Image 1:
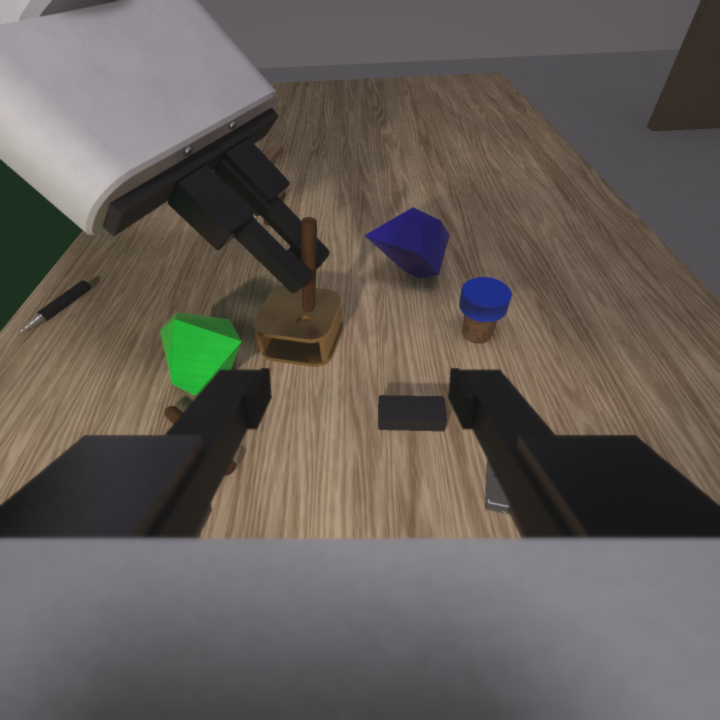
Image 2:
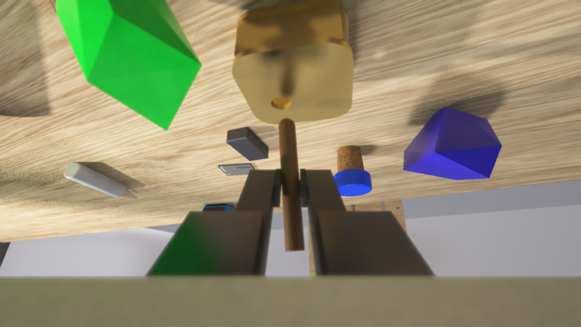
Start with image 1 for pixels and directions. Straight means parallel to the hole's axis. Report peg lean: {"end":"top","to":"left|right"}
{"end":"top","to":"right"}
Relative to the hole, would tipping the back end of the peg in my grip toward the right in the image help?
No
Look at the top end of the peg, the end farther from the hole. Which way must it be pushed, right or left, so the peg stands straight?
Left
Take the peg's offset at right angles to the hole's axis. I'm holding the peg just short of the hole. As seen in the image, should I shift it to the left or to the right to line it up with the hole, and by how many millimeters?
To the left, 3.5 mm
